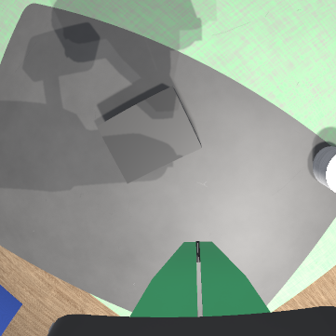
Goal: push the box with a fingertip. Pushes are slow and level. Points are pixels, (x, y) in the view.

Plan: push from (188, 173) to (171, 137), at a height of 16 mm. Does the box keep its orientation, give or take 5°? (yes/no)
no

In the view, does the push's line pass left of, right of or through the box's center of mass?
Right of it

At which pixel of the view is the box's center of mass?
(150, 134)

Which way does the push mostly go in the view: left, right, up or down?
up
